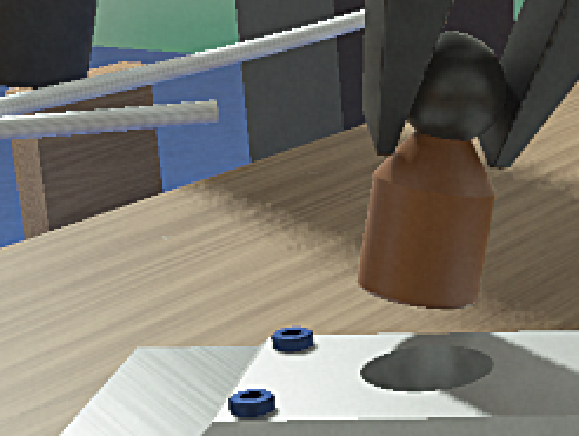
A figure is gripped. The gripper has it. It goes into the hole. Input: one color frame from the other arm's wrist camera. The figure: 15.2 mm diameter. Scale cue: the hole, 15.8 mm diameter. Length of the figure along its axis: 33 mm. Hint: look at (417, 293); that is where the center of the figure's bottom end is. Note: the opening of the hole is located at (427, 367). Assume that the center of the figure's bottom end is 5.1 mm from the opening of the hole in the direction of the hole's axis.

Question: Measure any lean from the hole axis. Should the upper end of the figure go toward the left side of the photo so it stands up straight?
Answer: Yes
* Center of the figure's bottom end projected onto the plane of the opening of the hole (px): (419, 332)
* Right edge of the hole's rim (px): (493, 362)
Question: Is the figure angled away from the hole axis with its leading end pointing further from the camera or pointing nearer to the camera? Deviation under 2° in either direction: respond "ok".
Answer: Nearer
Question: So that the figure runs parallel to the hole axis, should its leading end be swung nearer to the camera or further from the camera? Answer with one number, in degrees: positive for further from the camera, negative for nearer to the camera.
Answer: 4.6
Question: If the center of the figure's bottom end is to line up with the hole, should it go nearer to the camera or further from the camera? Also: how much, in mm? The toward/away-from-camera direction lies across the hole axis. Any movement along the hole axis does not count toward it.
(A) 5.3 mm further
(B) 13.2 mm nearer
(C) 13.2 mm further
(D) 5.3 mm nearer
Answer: B
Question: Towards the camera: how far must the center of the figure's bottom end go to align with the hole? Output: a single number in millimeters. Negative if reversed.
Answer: 13.2
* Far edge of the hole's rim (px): (425, 345)
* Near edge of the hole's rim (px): (428, 391)
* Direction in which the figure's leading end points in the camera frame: [-0.19, 0.96, 0.19]
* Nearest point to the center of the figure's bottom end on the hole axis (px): (424, 327)
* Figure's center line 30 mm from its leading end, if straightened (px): (401, 55)
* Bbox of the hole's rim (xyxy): [360, 345, 493, 391]
